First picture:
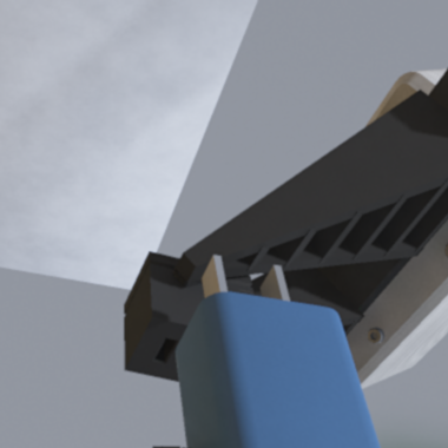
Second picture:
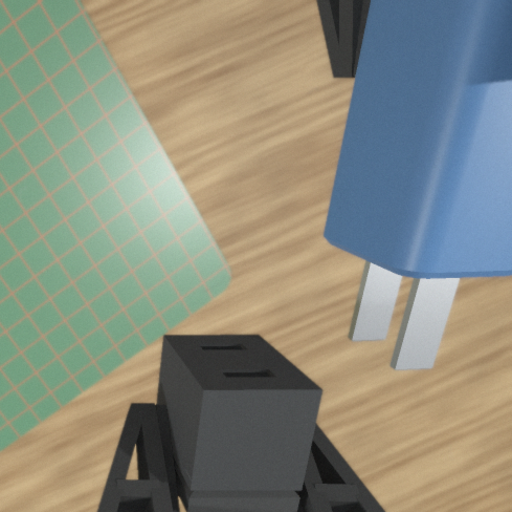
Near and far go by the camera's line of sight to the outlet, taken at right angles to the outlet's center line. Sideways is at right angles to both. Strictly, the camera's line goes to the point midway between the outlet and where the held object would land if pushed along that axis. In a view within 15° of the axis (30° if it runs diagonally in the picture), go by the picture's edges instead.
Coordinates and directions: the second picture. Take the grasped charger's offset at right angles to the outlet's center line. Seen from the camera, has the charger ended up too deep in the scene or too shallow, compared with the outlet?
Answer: Too deep
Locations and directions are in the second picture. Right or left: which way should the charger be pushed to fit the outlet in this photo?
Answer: It should be pushed to the left.
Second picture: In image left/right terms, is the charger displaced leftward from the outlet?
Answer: No
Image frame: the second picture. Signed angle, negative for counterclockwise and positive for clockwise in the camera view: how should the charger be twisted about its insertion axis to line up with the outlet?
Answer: 3°
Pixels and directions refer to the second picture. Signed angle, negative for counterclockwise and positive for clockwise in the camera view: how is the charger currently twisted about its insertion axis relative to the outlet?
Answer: -3°
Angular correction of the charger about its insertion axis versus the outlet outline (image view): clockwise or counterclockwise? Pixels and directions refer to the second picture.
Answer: clockwise
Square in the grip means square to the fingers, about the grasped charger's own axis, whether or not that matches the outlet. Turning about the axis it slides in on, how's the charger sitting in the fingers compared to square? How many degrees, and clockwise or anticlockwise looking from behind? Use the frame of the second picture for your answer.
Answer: 10 degrees clockwise
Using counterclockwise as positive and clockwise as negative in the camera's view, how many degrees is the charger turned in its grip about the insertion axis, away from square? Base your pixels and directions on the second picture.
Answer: -10°
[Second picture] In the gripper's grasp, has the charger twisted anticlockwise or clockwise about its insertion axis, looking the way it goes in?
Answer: Clockwise
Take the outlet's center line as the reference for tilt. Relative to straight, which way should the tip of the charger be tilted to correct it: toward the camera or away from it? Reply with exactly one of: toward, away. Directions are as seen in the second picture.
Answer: toward
